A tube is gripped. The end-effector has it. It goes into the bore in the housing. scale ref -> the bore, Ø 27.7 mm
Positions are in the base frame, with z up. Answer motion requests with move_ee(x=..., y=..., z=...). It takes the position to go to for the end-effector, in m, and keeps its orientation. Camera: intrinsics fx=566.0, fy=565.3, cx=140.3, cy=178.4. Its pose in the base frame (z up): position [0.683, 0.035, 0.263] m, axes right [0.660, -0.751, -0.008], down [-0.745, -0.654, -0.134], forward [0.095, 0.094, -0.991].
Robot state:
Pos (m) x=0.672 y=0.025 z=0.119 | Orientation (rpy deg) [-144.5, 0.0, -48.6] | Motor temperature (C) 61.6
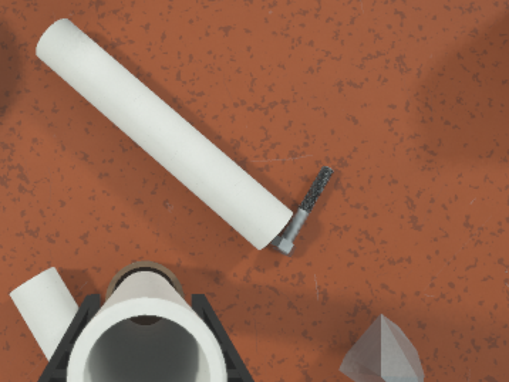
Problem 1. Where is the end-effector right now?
x=0.672 y=0.025 z=0.119

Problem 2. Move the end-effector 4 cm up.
move_ee(x=0.672, y=0.025, z=0.159)

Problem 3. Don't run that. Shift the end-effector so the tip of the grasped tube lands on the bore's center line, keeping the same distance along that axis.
move_ee(x=0.671, y=0.024, z=0.119)
